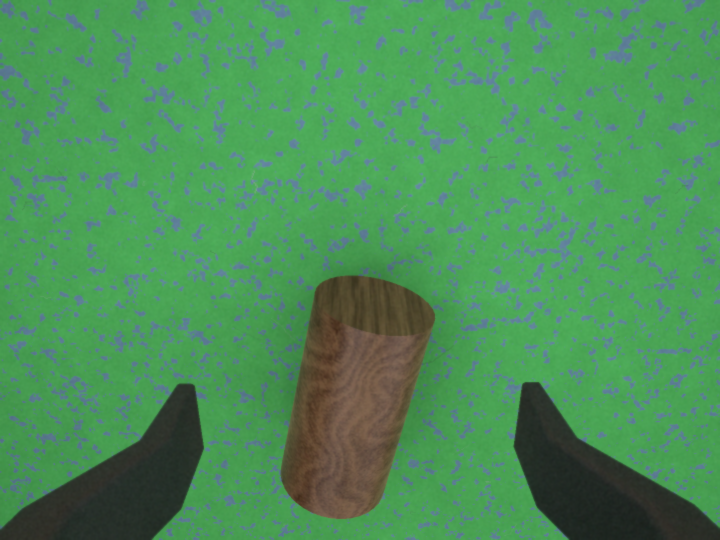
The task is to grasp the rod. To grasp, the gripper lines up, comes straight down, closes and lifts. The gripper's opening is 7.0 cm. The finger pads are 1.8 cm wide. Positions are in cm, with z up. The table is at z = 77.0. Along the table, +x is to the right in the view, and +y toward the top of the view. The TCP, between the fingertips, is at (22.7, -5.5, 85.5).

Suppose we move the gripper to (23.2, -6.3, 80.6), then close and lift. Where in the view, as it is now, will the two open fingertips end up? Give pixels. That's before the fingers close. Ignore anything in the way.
(260, 335) and (488, 334)

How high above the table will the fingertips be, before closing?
3.6 cm

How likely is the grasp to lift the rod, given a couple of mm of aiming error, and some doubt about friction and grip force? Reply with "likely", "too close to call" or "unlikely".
unlikely
